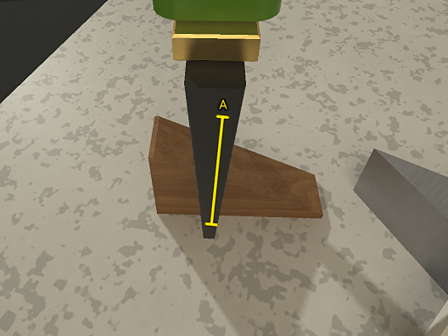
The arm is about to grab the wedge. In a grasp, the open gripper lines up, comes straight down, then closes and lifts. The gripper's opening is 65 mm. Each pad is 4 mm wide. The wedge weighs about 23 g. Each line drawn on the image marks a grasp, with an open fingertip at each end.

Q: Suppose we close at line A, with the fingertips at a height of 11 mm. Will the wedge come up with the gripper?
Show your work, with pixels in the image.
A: Open fingertips: (211, 224) and (222, 116)
Way in: clear.
The fingers overlap it by 19 mm from their tips.
Width at the pads: 22 mm
Once gripped, the pads press on it head-on.
Weight: about 23 g
Center of mass: (216, 177), 0 mm horizontally from the middle of where it's gripped
The pads can hold that.
Answer: Yes.
